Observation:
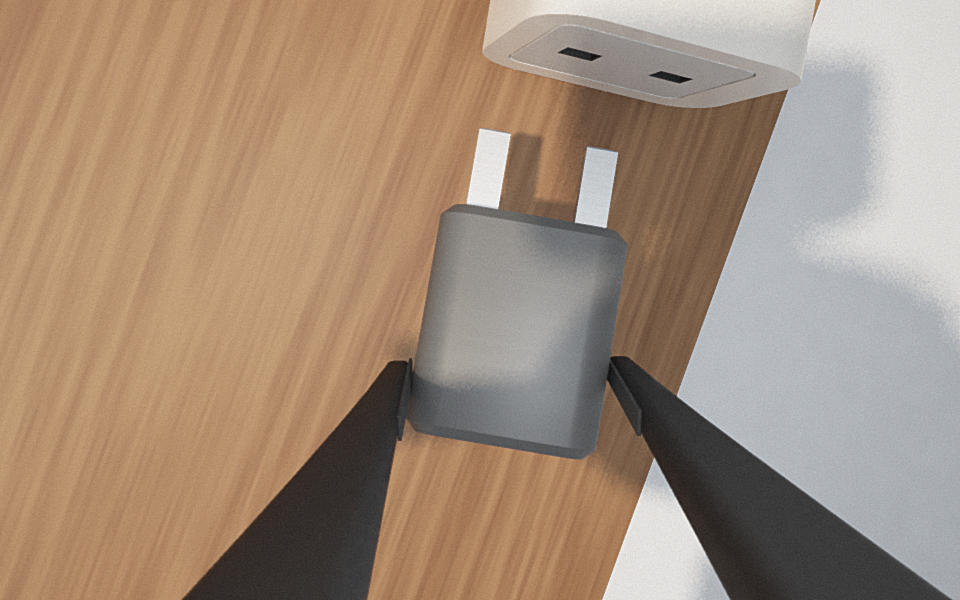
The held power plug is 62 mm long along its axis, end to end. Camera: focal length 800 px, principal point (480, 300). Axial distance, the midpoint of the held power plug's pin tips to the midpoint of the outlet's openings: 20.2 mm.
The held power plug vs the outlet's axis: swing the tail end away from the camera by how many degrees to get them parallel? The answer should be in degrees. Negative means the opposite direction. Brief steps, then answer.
If it were straight, the held power plug would be seen about 81° from end-on
It's seen about 74° from end-on
Its tail end leans 81 - 74 = 7° towards the camera, so its tip points away from the camera
Answer: 7
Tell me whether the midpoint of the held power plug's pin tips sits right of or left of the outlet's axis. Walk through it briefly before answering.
Tip at (548, 141), outlet at (626, 66)
Gap along the axis ≈ 20.2 mm
Pushed straight in, it lands at (564, 42)
Its miss has a component of 64.6 px left
Scale that way ≈ 4.8 px/mm
Offset = 64.6 / 4.8 = 13.5 mm
Answer: Left
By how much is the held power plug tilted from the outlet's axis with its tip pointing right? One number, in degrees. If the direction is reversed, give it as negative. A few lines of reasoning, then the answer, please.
Tip at (548, 141)
50 mm back along its center line: (507, 383)
If it were straight, that would be at (508, 381)
The difference has a component of 0.8 px right
At about 4.92 px/mm, that's 0.8 / 4.92 = 0.2 mm
Its tail end leans asin(0.2 / 50) = 0° that way
Answer: 0
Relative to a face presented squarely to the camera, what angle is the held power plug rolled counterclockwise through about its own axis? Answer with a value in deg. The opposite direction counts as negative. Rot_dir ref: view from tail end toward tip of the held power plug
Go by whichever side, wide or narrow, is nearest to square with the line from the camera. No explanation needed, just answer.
-3
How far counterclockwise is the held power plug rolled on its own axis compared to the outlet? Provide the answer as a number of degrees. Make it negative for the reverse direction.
17
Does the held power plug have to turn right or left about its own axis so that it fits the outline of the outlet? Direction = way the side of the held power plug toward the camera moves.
Right
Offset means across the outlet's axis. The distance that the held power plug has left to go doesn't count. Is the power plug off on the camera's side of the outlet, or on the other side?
the camera's side
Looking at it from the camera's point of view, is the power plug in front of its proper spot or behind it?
front
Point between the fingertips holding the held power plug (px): (508, 366)
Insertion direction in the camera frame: [0.16, -0.99, -0.05]
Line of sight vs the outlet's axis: 75 degrees
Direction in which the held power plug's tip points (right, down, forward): [0.17, -0.98, 0.08]
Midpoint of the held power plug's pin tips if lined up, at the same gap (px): (610, 159)
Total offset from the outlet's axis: 17.8 mm
